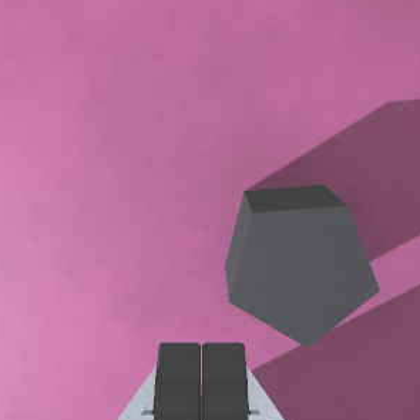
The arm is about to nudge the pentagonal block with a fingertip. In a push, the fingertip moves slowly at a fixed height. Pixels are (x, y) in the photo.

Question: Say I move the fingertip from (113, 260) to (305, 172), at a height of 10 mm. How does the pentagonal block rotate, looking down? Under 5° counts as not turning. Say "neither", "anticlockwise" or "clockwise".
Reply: clockwise

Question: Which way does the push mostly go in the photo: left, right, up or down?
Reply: right
